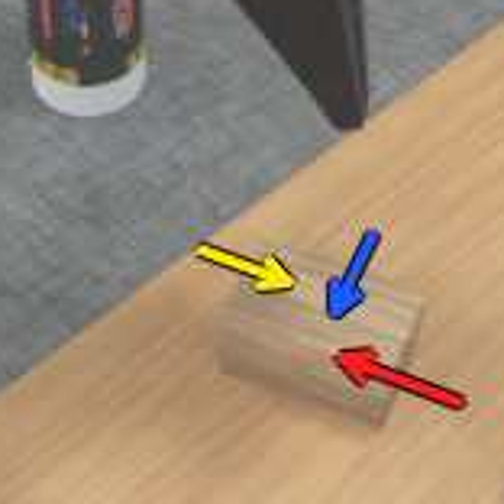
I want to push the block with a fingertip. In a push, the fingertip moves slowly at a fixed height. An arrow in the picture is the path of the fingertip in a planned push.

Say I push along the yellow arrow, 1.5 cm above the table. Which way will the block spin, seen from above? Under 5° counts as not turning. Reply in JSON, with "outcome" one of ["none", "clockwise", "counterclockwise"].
{"outcome": "clockwise"}
